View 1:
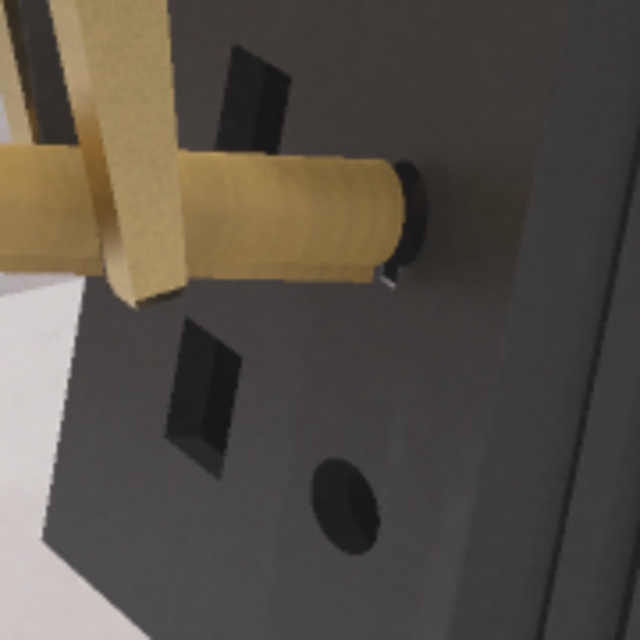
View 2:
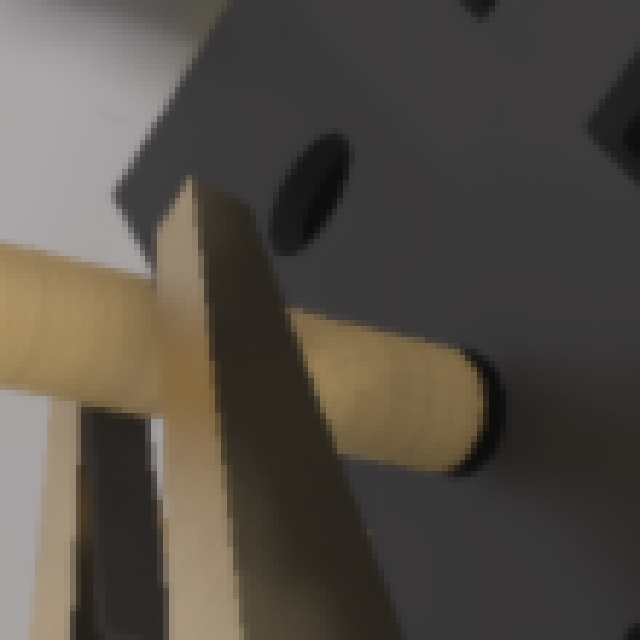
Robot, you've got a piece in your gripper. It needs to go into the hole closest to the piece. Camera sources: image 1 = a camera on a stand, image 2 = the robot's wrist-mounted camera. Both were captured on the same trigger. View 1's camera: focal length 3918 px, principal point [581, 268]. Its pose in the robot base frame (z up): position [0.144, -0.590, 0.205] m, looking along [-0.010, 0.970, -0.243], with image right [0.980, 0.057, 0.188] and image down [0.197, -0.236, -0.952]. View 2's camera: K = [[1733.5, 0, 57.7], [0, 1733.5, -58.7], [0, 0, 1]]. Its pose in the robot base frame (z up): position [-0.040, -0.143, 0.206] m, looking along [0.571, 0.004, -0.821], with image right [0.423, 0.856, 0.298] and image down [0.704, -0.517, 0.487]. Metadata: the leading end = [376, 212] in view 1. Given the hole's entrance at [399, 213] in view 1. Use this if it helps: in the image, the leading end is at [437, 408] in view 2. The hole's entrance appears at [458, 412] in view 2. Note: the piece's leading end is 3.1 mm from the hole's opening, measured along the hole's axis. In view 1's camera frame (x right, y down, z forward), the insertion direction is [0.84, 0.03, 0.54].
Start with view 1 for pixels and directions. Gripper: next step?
It's lined up and straight, so slide it straight in.
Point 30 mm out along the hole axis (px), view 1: [176, 205]
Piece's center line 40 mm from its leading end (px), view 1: [73, 201]
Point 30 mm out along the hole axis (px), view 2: [234, 364]
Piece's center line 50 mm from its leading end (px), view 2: [33, 321]
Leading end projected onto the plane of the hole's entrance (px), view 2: [458, 412]
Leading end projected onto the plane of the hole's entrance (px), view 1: [399, 213]
